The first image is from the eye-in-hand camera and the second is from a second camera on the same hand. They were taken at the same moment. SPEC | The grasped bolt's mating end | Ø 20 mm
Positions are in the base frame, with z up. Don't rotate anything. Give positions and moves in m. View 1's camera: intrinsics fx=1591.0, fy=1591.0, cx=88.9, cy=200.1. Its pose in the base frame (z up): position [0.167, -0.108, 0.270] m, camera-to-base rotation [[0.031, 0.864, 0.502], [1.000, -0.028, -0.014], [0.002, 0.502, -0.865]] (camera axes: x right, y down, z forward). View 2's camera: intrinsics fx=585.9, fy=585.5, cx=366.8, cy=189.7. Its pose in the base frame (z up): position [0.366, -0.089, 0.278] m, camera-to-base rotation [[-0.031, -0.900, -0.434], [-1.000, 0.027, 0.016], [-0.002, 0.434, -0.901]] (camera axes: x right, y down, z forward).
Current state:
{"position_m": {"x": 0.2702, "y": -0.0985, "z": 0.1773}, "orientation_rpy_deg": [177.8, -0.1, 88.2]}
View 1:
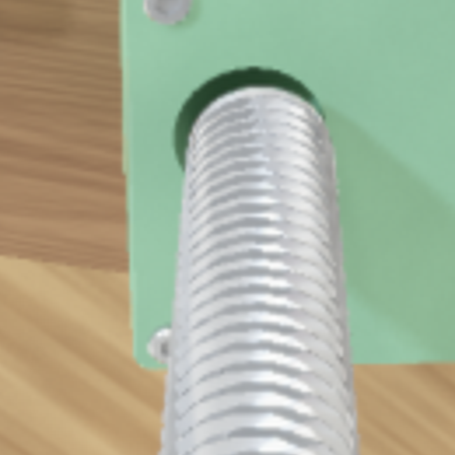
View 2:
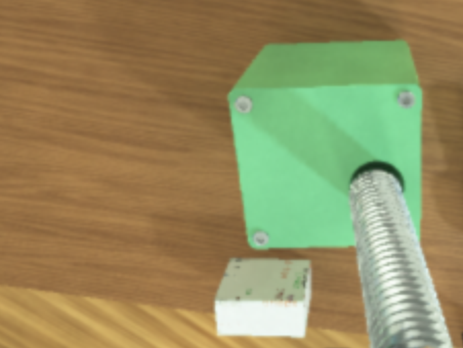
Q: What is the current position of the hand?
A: {"x": 0.2702, "y": -0.0985, "z": 0.1773}
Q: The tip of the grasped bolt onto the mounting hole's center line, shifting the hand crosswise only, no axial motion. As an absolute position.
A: {"x": 0.2707, "y": -0.0994, "z": 0.1773}
